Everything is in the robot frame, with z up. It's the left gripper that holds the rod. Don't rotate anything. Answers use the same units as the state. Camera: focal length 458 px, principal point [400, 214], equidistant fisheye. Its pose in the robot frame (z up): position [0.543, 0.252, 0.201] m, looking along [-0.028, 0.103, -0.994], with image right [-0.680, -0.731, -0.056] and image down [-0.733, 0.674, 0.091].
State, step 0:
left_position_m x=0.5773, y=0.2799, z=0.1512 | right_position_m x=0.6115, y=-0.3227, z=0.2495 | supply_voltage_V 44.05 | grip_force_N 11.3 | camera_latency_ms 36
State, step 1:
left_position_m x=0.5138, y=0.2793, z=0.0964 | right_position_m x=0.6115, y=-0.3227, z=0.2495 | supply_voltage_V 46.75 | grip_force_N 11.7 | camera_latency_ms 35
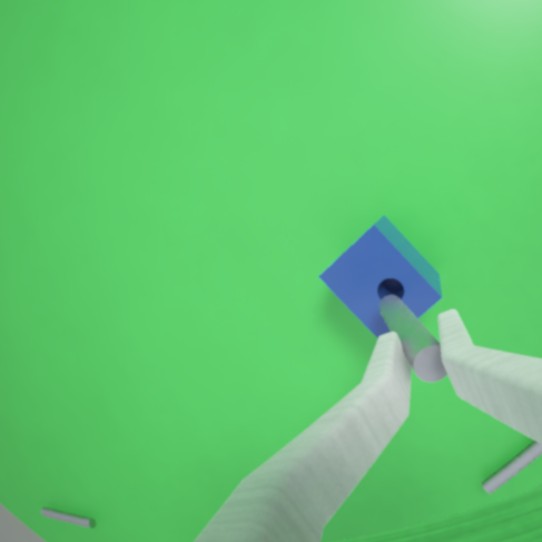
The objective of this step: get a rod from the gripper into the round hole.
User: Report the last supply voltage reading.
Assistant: 46.75 V
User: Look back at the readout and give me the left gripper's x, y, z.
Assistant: x=0.5138, y=0.2793, z=0.0964
